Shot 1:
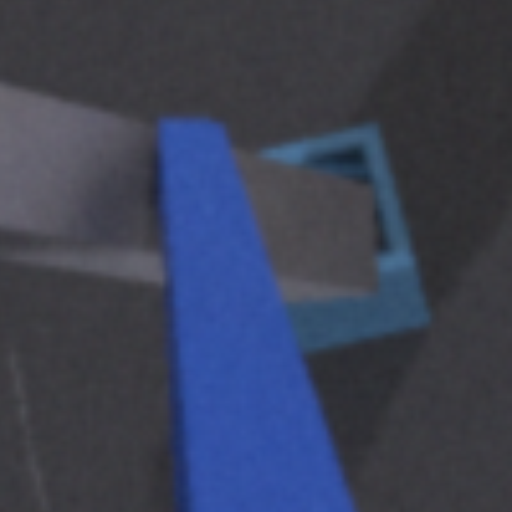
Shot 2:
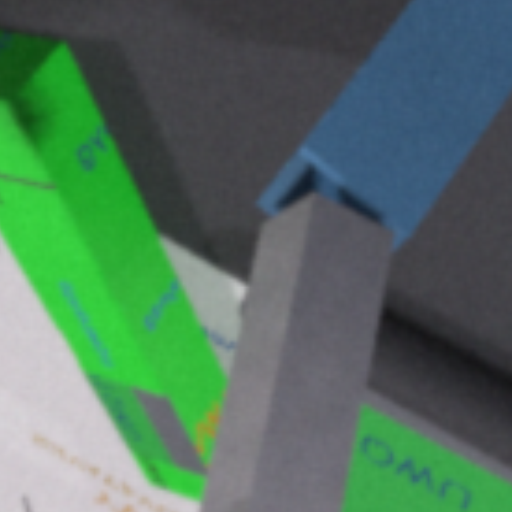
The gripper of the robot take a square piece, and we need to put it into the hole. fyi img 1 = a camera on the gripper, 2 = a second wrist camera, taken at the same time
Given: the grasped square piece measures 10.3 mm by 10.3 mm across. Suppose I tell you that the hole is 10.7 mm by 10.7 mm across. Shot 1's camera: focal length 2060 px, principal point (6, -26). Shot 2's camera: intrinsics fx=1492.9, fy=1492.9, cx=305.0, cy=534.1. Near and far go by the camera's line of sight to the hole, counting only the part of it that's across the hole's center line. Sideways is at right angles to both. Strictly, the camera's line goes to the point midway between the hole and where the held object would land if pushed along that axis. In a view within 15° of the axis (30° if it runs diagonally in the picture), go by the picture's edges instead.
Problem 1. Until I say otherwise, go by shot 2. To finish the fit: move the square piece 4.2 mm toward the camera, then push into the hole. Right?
Not yet. That move goes the wrong way. Swing the square piece's tail end 22° left, pivoting on its tip. Turn it 12° counterclockwise, as seen from its tail end. Move the square piece 4.2 mm away from the camera. Then push it straight in.

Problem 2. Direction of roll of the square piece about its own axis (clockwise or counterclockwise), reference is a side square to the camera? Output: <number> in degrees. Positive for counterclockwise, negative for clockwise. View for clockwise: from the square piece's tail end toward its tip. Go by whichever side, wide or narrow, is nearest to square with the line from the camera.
-29
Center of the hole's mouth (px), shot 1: (321, 211)
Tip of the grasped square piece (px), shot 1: (327, 244)
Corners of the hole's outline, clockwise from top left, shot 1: (256, 172), (361, 146), (388, 250), (281, 275)
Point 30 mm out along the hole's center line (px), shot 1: (287, 137)
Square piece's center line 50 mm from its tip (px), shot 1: (32, 181)
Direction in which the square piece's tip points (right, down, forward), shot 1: [0.58, 0.20, 0.79]
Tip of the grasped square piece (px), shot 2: (328, 228)
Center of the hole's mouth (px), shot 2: (330, 218)
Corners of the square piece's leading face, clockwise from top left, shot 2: (262, 223), (315, 191), (395, 233), (340, 262)
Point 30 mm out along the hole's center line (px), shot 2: (181, 421)
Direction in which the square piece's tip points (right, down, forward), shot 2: [0.19, -0.94, 0.29]
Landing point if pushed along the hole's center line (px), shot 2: (346, 203)
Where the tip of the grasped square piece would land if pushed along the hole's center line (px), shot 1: (331, 252)

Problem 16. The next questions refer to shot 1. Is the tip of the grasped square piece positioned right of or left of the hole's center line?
Right

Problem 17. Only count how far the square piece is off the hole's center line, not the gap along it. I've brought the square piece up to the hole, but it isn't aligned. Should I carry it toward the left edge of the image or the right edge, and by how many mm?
The left edge, 0.7 mm
